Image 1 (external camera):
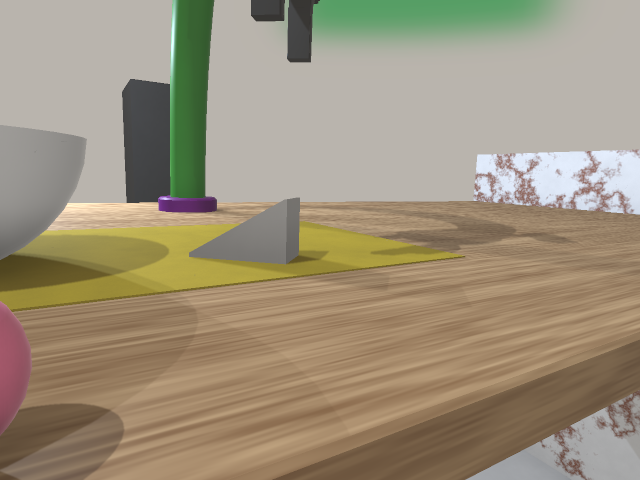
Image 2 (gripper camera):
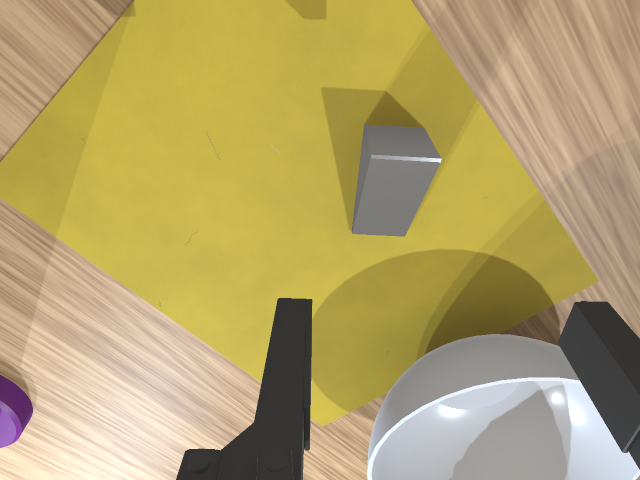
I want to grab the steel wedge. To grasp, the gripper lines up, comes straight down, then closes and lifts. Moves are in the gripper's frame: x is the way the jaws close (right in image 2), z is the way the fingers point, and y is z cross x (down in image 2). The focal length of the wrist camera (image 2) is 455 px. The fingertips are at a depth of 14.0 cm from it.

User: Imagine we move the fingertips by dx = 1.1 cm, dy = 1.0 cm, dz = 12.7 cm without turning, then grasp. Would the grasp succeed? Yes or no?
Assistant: Yes

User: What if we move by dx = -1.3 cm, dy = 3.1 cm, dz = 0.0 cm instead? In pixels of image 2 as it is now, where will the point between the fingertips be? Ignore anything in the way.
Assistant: (387, 386)

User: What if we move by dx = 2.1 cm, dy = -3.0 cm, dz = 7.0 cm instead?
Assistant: (464, 144)

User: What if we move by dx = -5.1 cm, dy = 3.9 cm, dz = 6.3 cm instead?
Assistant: (287, 287)

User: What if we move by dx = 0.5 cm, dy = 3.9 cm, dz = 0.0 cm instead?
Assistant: (434, 402)

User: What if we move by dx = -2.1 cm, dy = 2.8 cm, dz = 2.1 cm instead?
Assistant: (359, 336)

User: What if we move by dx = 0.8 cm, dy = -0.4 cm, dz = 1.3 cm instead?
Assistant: (455, 283)

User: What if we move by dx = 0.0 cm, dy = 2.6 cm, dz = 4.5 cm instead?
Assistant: (406, 292)

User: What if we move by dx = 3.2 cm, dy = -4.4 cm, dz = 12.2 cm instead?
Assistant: (465, 76)
